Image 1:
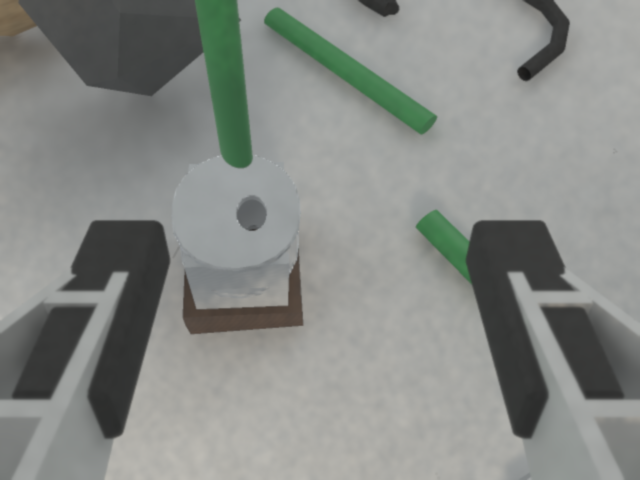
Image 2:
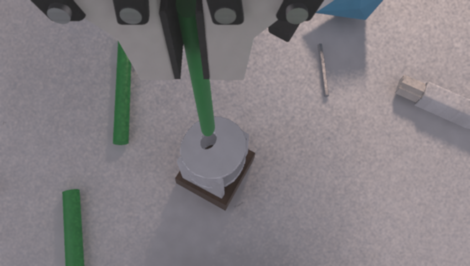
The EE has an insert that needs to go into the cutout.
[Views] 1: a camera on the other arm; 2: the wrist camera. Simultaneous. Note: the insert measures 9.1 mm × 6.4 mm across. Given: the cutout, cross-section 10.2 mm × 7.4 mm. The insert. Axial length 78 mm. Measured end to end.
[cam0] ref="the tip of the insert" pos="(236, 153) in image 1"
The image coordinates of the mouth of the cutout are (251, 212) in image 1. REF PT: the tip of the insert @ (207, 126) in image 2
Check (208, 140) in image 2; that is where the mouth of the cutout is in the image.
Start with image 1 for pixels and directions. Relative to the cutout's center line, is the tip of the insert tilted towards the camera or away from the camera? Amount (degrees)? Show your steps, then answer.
If it were straight, the insert would be seen about 38° from end-on
It's seen about 41° from end-on
Its back end leans 41 - 38 = 3° away from the camera, so its tip points towards the camera
=> towards, 3°

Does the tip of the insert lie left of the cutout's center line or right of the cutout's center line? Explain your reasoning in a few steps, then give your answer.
Tip at (236, 153), cutout at (251, 212)
Gap along the axis ≈ 20.9 mm
Pushed straight in, it lands at (241, 205)
Its miss has a component of 9.6 px left
Scale that way ≈ 4.07 px/mm
Offset = 9.6 / 4.07 = 2.4 mm
=> left

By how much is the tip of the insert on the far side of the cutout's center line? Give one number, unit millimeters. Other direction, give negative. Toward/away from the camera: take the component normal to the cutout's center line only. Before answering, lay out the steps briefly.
Image 1: tip at (236, 153), cutout at (251, 212)
Image 2: tip at (207, 126), cutout at (208, 140)
Let g be the gap along the axis, d the offset away from image 1's camera, and s the offset to the right in image 1
s ≈ -2.3 mm
In image 1 it looks 13.1 mm out along the axis: 0.53 g + 0.85 d + 0.01 s = 13.1
In image 2 it looks 5.9 mm out along the axis: 0.42 g - 0.75 d + 0.51 s = 5.9
Solving: g = 21.0 mm, d = 2.3 mm
=> 2.3

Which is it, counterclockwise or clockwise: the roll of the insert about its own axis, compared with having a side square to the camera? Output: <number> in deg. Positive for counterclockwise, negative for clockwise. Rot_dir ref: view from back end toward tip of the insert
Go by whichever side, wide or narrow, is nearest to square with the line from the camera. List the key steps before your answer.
Across its tip, its midline runs from (223, 159) to (249, 147)
Square to the camera, that would run from (221, 154) to (250, 151)
So it's rolled about 23° counterclockwise
=> 23

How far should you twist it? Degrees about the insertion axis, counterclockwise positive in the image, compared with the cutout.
-28
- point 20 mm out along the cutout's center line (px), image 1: (248, 163)
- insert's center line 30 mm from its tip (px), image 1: (221, 41)
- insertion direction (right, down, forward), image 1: [-0.06, 0.50, 0.87]
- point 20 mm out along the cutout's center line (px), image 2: (205, 121)
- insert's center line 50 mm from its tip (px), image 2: (198, 65)
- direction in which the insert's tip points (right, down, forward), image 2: [0.00, 0.39, 0.92]
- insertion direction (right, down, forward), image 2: [0.00, 0.44, 0.90]
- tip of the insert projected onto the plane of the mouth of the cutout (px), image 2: (210, 145)
